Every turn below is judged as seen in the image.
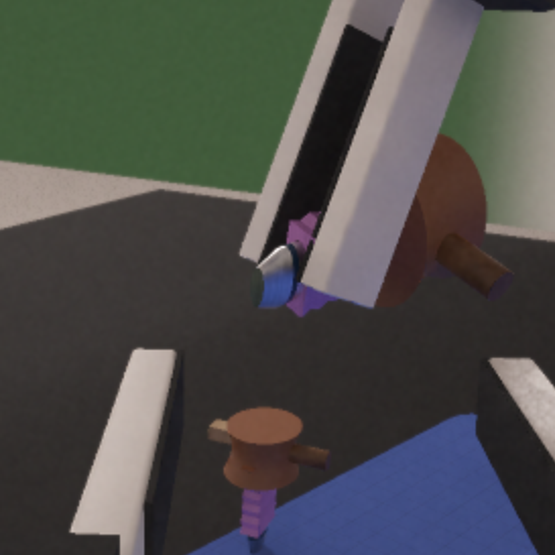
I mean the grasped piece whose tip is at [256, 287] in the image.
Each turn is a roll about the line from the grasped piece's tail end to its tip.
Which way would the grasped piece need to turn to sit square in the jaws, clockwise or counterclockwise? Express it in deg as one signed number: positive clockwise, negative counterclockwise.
-22.2
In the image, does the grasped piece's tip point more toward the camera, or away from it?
toward
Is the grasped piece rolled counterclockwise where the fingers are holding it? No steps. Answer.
no
